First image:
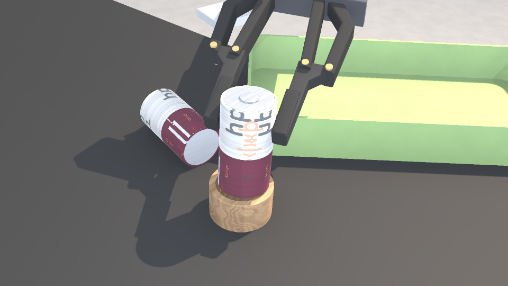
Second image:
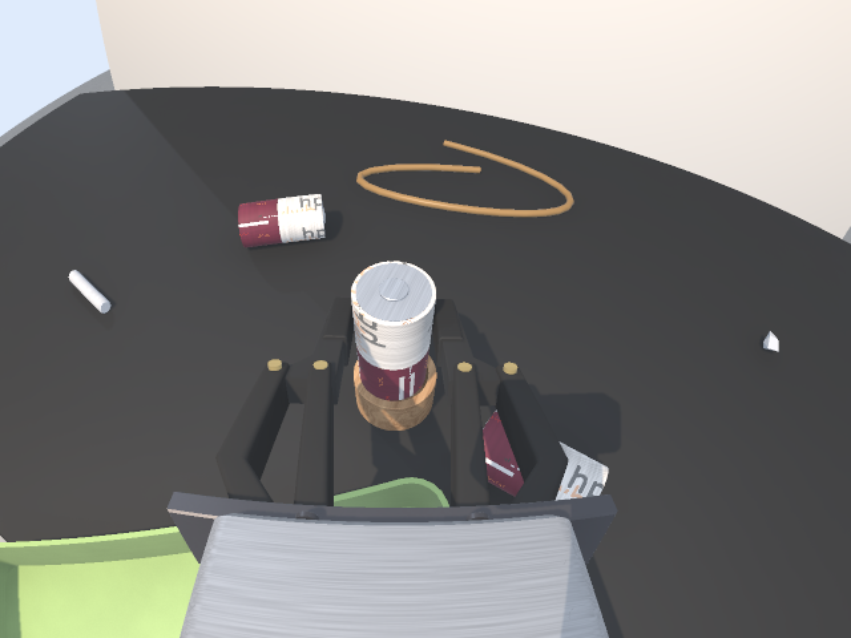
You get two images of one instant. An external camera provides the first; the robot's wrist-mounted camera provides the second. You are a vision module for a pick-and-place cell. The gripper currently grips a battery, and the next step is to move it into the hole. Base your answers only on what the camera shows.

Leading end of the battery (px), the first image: [243, 182]
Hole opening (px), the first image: [241, 183]
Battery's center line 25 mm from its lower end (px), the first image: [245, 150]
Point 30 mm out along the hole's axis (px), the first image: [243, 146]
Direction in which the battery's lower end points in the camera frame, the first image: [-0.06, 0.83, 0.56]
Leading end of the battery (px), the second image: [392, 371]
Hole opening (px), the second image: [395, 372]
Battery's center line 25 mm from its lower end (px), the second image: [392, 343]
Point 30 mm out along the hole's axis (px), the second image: [395, 334]
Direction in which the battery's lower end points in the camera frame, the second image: [-0.07, 0.61, 0.79]
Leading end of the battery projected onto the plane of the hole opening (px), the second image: [392, 372]
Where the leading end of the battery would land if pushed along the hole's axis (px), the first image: [243, 183]
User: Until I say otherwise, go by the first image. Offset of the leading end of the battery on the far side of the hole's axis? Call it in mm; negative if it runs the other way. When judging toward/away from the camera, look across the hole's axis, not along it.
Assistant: -0.2
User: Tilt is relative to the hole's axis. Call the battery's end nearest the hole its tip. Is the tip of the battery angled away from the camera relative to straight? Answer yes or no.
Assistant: no
